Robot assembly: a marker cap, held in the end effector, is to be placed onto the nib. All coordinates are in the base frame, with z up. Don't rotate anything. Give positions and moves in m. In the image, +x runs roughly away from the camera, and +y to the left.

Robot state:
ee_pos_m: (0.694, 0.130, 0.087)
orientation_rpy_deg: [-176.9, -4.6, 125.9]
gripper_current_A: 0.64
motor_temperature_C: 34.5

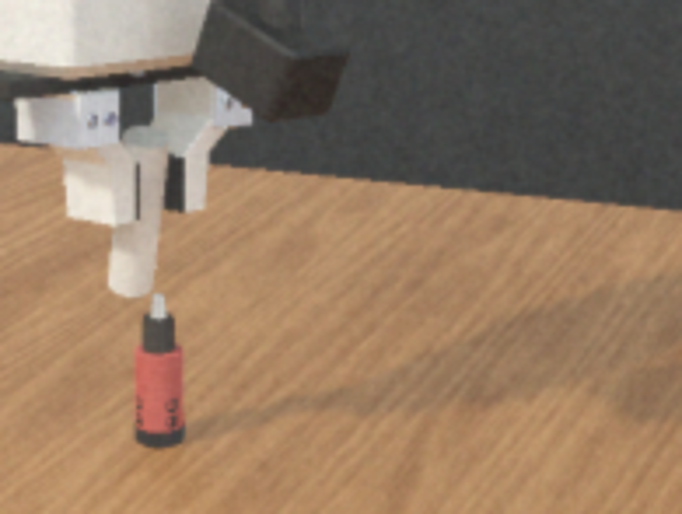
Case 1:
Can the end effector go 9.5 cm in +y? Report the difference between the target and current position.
(0.000, 0.095, 0.000)
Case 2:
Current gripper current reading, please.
0.64 A
